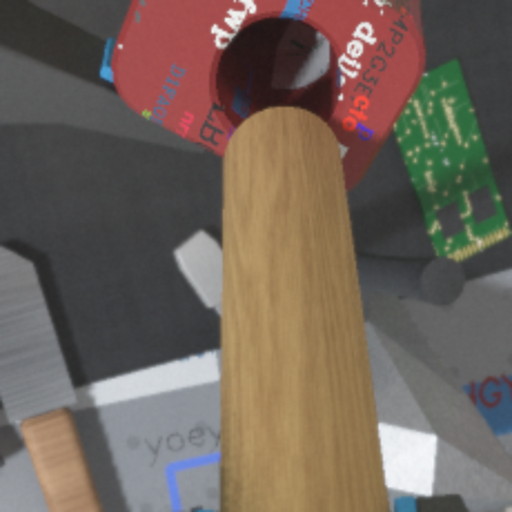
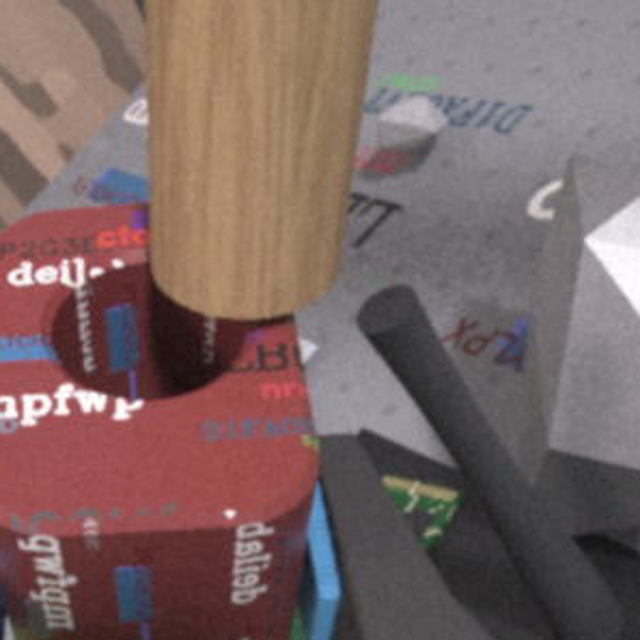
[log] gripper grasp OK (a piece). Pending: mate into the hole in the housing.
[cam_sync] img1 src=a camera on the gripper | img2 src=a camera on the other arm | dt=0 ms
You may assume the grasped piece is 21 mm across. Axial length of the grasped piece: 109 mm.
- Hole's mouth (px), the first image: (278, 86)
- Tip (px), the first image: (282, 164)
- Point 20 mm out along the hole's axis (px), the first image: (271, 134)
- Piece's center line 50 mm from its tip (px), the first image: (292, 331)
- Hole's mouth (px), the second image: (147, 320)
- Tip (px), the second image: (244, 260)
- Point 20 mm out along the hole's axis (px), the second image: (141, 162)
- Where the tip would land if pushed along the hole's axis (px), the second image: (243, 271)
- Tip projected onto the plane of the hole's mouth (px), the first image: (282, 160)
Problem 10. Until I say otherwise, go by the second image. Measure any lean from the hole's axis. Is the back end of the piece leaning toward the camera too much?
No
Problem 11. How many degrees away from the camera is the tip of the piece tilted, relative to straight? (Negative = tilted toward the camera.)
-6°
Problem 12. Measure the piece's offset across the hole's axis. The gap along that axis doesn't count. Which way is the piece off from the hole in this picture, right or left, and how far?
Right, 10.6 mm
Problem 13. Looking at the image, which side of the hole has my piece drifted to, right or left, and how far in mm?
Right, 10.6 mm
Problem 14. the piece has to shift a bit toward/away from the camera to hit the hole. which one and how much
toward, 7.6 mm
